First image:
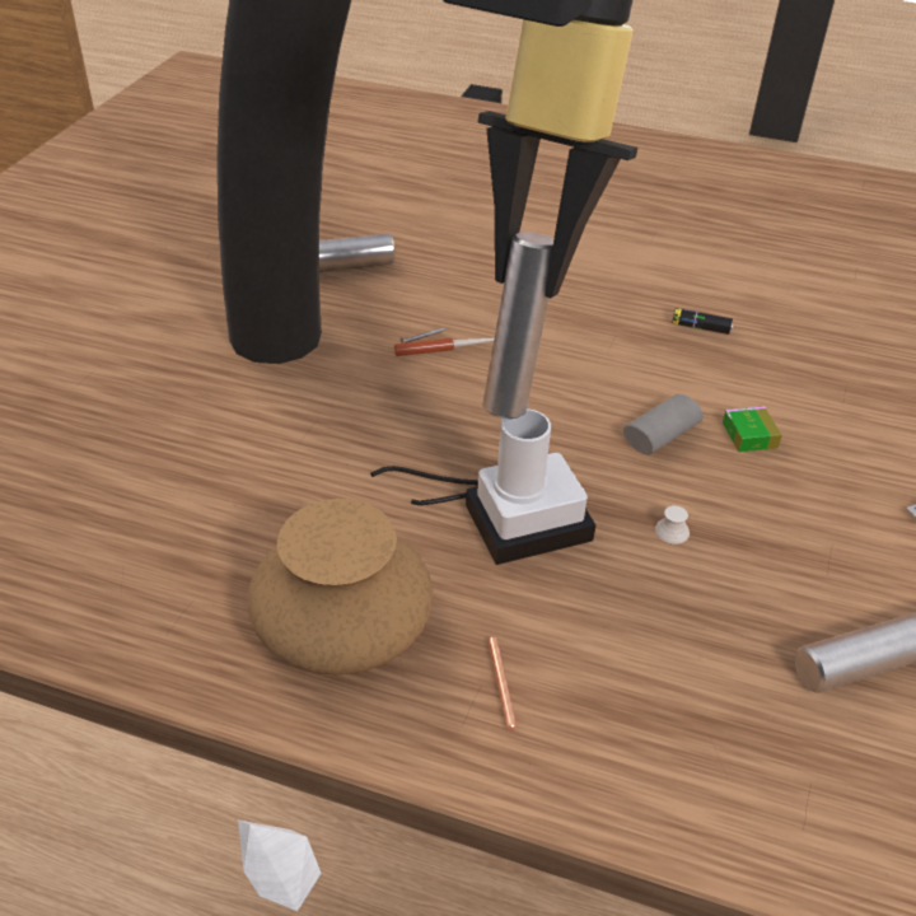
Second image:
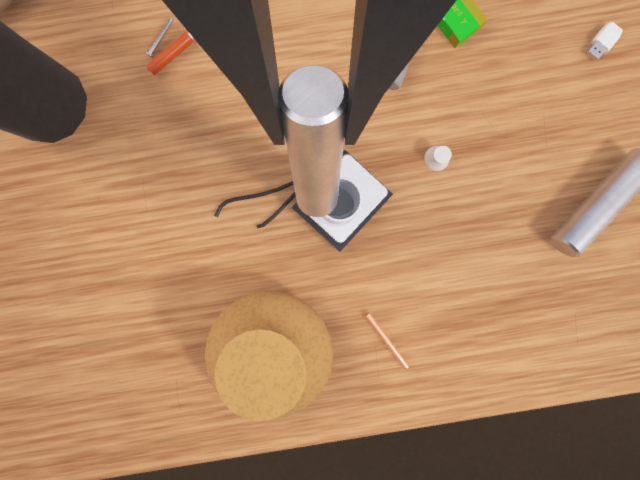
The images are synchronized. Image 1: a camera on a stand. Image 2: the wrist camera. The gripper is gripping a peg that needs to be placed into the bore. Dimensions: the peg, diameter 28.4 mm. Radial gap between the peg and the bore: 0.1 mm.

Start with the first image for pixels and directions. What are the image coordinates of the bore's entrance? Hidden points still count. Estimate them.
(526, 424)
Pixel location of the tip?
(503, 410)
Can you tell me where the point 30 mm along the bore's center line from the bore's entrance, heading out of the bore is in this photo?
(529, 386)
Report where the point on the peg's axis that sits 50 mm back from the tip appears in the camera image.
(517, 337)
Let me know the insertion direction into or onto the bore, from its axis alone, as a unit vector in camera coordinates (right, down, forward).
[-0.03, 0.74, 0.67]
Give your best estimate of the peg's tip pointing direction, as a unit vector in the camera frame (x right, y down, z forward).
[-0.15, 0.88, 0.46]
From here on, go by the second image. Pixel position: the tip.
(317, 198)
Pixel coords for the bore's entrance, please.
(339, 199)
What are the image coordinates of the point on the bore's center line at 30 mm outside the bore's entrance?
(342, 194)
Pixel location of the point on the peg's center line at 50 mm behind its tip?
(315, 164)
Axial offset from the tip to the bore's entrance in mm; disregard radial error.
4.9 mm
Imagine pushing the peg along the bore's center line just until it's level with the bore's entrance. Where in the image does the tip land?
(317, 199)
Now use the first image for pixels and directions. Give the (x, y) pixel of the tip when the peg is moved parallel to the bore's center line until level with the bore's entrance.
(503, 416)
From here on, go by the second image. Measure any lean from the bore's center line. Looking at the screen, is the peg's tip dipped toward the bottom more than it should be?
Yes
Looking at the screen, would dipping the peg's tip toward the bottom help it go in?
No
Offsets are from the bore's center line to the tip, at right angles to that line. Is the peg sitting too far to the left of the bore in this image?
Yes
